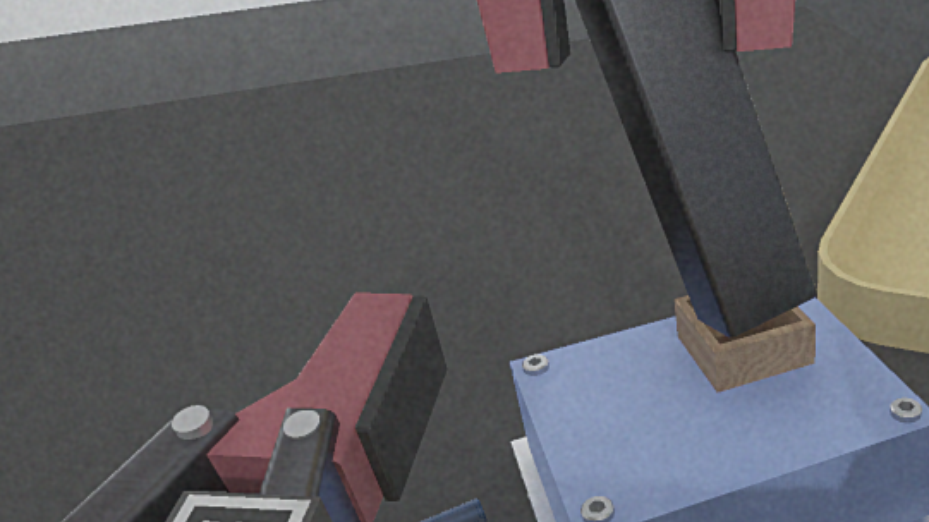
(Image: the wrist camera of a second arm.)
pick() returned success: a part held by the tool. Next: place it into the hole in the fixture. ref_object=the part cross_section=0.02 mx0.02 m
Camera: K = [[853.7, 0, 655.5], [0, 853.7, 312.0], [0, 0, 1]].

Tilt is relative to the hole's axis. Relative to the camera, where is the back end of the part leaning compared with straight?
Away from the camera

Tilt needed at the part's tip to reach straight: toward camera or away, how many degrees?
Away, 13°

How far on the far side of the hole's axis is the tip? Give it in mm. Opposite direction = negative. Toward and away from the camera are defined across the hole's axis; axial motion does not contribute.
-23.1

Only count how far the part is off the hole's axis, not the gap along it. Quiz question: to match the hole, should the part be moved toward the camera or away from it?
Away from it

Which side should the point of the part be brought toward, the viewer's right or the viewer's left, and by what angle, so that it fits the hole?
The viewer's left, 17°

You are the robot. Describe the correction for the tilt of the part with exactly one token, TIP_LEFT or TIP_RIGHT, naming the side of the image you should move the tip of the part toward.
TIP_LEFT

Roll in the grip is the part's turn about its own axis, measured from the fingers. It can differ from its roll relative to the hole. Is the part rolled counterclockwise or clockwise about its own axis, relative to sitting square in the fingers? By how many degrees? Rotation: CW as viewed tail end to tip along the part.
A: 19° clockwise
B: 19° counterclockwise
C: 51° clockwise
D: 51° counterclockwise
B

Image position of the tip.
x=755, y=307

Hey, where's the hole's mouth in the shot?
x=742, y=310

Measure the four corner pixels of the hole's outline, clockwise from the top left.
x=685, y=300, x=762, y=279, x=802, y=320, x=719, y=344

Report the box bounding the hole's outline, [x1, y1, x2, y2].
[685, 279, 802, 344]

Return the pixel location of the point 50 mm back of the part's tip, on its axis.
x=669, y=68

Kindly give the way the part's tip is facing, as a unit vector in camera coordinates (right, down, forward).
[0.36, 0.89, 0.29]

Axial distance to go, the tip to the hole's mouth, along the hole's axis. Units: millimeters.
15.7 mm

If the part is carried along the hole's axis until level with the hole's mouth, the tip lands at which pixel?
x=757, y=369

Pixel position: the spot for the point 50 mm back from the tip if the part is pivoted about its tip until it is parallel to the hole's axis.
x=748, y=63

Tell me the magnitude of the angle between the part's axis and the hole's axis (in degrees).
22°
